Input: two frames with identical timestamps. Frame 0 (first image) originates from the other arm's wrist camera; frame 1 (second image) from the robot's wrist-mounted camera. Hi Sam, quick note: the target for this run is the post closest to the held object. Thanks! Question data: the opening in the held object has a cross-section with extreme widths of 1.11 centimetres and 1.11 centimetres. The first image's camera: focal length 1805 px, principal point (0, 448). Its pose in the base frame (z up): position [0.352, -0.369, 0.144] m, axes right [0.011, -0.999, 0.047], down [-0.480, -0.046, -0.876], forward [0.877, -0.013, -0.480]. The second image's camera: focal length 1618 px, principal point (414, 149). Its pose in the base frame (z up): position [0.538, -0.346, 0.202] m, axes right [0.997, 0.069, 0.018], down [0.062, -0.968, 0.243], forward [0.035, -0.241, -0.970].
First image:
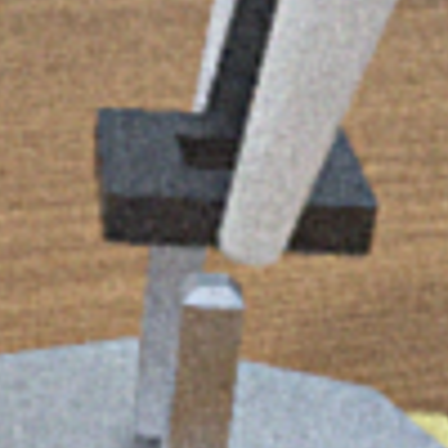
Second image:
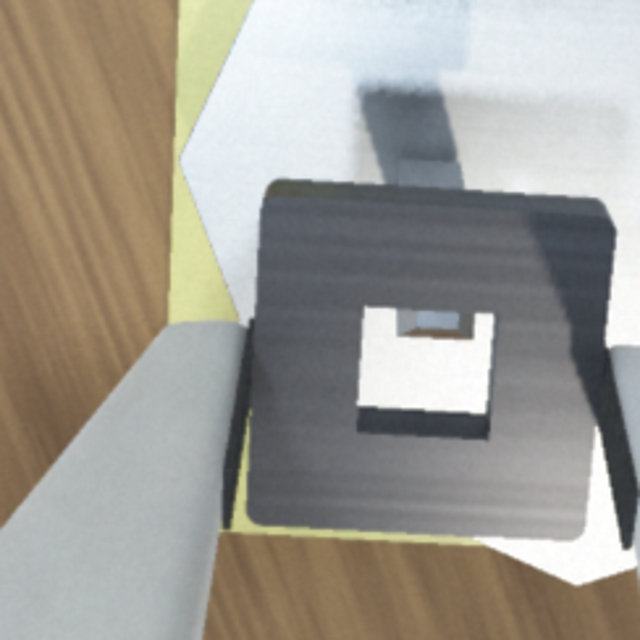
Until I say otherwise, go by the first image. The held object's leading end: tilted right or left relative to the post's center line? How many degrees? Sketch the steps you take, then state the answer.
Leading end at (224, 202)
10 mm back along its center line: (234, 117)
If it were straight, that would be at (233, 117)
The difference has a component of 0.6 px right
At about 9.11 px/mm, that's 0.6 / 9.11 = 0.1 mm
Its tail end leans asin(0.1 / 10) = 1° that way, so its leading end points left
Final answer: Left, 1°
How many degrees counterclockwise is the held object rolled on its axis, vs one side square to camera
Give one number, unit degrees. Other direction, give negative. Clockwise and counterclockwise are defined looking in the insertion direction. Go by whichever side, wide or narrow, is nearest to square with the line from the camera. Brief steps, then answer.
Across its leading end, its midline runs from (96, 195) to (351, 209)
Square to the camera, that would run from (97, 189) to (352, 216)
So it's rolled about 8° counterclockwise
Final answer: 8
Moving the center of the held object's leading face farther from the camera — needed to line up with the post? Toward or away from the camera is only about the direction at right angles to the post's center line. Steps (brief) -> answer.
The first image: leading end at (224, 202), post at (212, 280)
The second image: leading end at (425, 348), post at (438, 308)
Let g be the gap along the axis, d the offset away from the first image's camera, and s the offset to the right in the first image
s ≈ 0.3 mm
In the first image it looks 8.8 mm out along the axis: 0.92 g + 0.39 d = 8.8
In the second image it looks -1.4 mm across the axis (right is positive): 0.95 d - 0.3 s = -1.4
Solving: g = 10.1 mm, d = -1.4 mm
Final answer: Yes
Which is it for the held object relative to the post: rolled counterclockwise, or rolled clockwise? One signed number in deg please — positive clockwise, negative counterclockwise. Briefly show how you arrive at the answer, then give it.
Across its leading end, its midline runs from (96, 195) to (351, 209)
Matched to the post, that would run from (96, 195) to (351, 209)
So it's rolled about 0°
Final answer: 0
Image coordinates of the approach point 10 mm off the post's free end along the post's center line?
(221, 199)
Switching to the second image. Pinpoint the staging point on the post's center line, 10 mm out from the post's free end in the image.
(442, 348)
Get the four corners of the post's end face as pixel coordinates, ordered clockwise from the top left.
(419, 288), (460, 290), (457, 329), (416, 327)
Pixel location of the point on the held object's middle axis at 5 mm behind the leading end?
(427, 371)
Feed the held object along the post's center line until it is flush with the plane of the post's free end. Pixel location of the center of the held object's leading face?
(423, 308)
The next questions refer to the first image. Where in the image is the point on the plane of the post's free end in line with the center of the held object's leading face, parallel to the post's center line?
(214, 285)
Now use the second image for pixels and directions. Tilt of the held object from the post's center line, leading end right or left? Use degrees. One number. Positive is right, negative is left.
0
